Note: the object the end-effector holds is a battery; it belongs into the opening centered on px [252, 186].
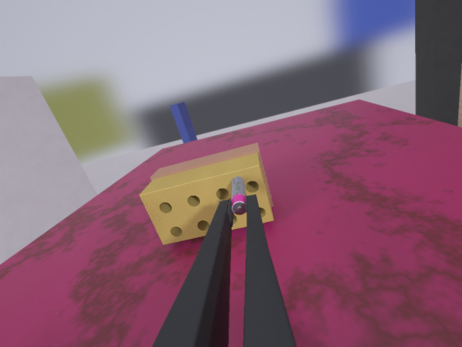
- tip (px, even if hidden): [238, 181]
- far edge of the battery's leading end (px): [238, 187]
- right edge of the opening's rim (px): [258, 186]
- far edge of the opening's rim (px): [252, 192]
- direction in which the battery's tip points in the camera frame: [-0.03, -0.34, 0.94]
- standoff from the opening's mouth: 1.8 mm
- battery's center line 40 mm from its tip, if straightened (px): [236, 206]

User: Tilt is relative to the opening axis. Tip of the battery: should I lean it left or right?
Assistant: Right.

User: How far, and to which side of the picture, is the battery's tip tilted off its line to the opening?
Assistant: 3° to the left

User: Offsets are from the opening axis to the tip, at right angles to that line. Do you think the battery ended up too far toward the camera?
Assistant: Yes

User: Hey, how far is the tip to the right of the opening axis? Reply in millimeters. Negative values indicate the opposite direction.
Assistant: -12.1
